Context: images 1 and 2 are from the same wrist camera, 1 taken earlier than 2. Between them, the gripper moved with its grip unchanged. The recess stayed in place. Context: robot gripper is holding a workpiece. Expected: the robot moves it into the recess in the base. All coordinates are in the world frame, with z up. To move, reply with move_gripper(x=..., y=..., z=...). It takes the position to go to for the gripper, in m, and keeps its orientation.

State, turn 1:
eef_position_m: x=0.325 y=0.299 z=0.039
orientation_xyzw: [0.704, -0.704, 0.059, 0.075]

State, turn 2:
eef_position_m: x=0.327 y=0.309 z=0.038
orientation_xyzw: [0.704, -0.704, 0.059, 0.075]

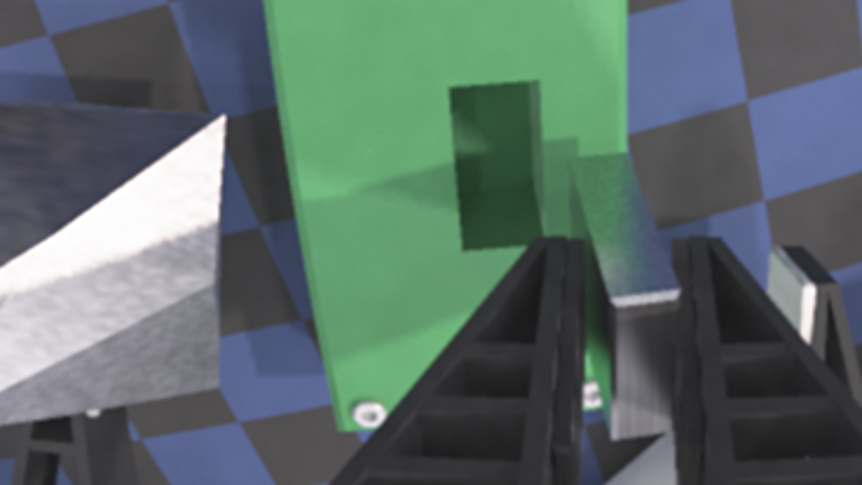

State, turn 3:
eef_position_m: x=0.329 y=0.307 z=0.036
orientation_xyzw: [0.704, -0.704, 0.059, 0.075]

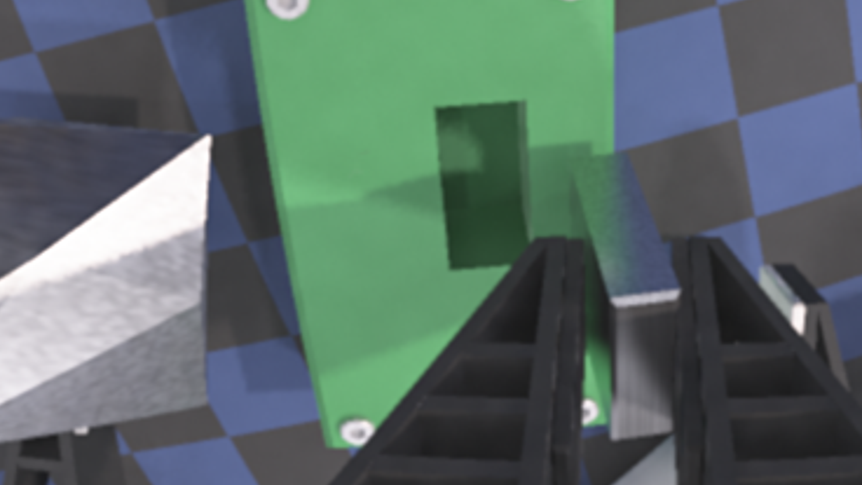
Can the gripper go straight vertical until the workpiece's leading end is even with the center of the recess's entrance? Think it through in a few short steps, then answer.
Now at x=0.329 y=0.307 z=0.036
Move by x=0.000 y=0.000 z=-0.004
x: 0.329 + 0.000 = 0.329
y: 0.307 + 0.000 = 0.307
z: 0.036 - 0.004 = 0.032
=> move_gripper(x=0.329, y=0.307, z=0.032)
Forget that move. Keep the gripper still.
move_gripper(x=0.329, y=0.307, z=0.036)
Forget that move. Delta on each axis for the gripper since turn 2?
x=0.002 y=-0.002 z=-0.002
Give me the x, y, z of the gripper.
x=0.329 y=0.307 z=0.036
